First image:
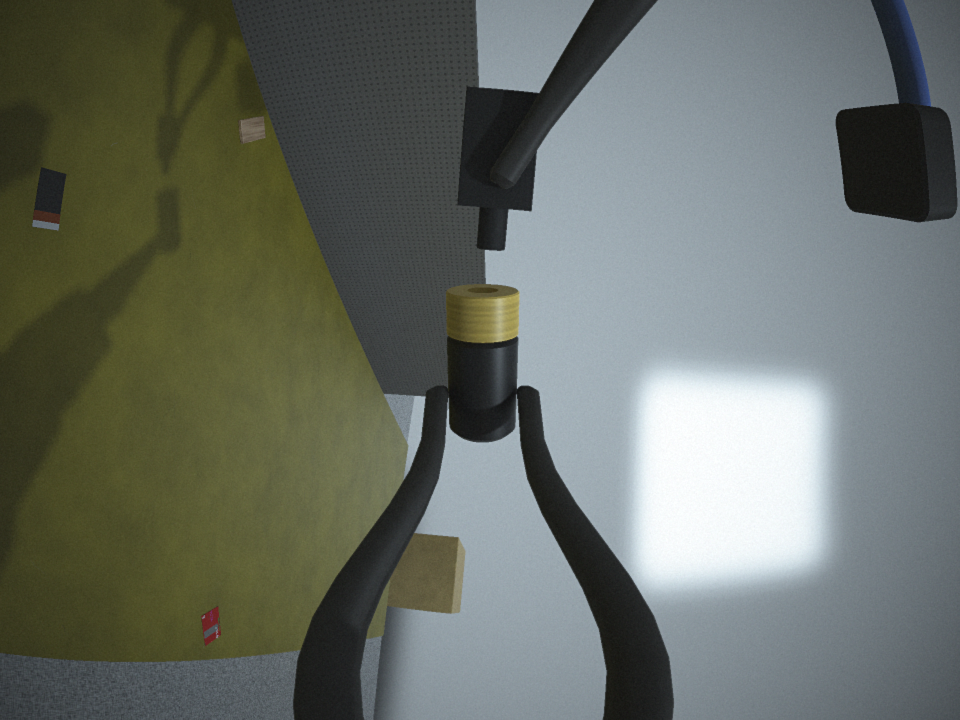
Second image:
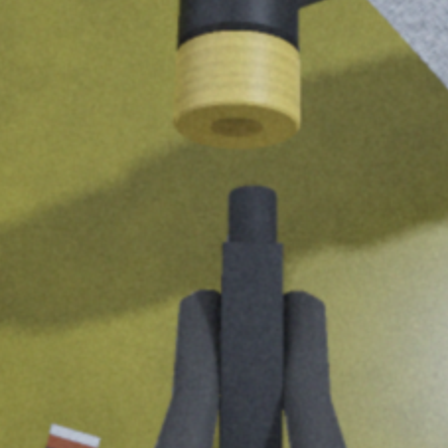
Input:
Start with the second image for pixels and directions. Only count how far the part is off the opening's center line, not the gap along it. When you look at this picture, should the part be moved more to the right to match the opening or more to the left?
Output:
left
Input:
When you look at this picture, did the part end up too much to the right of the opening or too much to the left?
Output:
right
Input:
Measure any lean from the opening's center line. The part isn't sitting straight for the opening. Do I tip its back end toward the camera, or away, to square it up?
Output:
Away
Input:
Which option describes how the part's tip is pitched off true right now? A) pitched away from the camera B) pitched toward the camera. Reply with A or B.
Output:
A
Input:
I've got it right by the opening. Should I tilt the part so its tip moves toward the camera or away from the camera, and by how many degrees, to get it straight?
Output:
Tip toward the camera, 4°
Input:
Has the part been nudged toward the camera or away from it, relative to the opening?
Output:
Toward it
